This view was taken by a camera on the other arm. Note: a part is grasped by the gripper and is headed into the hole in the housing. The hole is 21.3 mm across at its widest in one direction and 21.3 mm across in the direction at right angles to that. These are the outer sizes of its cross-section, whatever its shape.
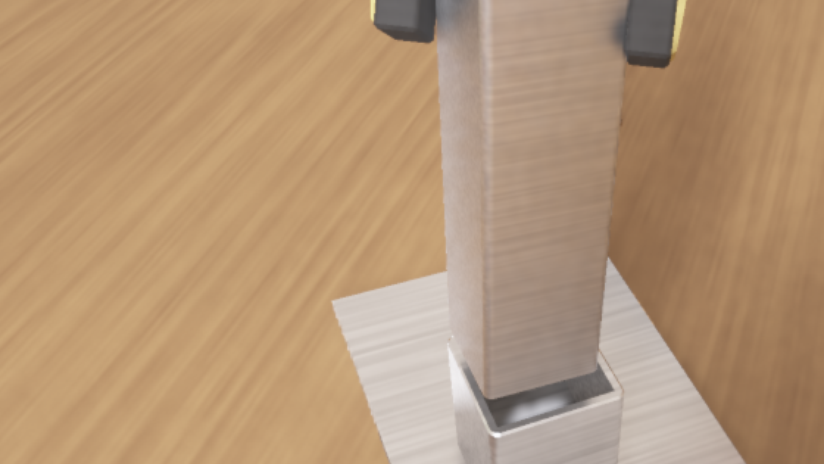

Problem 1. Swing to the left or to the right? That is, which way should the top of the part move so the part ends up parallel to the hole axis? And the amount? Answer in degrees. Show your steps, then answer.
Bottom at [521, 346]
50 mm back along its center line: [528, 75]
If it were straight, that would be at [516, 87]
The difference has a component of 11.8 px to the right
At about 7.49 px/mm, that's 11.8 / 7.49 = 1.6 mm
Its top leans asin(1.6 / 50) = 2° that way, so its bottom points to the left
Answer: 2° left

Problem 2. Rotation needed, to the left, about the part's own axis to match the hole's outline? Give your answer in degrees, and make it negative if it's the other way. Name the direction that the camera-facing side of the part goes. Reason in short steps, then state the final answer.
Across its bottom, its midline runs from [465, 360] to [576, 332]
Matched to the hole, that would run from [465, 360] to [576, 332]
So it's rolled about 0°
Answer: 0

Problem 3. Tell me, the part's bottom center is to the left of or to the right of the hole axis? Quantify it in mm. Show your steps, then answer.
Bottom at [521, 346], hole at [534, 364]
Gap along the axis ≈ 5.8 mm
Pushed straight in, it lands at [522, 368]
Its miss has a component of 11.7 px to the left
Scale that way ≈ 5.75 px/mm
Offset = 11.7 / 5.75 = 2.0 mm
Answer: 2.0 mm left

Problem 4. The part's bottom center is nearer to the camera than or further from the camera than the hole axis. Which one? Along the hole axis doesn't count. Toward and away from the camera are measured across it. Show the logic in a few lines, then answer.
Bottom at [521, 346], hole at [534, 364]
Gap along the axis ≈ 5.8 mm
Pushed straight in, it lands at [522, 368]
Its miss has a component of 3.7 px nearer to the camera
Scale that way ≈ 4.27 px/mm
Offset = 3.7 / 4.27 = 0.9 mm
Answer: nearer

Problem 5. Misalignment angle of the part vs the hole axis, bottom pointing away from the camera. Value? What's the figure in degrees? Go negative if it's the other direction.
-4

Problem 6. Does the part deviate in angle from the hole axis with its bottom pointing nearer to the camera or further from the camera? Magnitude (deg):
4° nearer

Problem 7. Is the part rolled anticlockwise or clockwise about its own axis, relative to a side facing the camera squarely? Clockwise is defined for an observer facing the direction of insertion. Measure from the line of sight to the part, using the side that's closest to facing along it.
anticlockwise

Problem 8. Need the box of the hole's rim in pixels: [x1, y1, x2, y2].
[456, 309, 615, 427]

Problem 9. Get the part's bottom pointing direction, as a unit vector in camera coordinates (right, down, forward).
[-0.05, 0.73, 0.68]
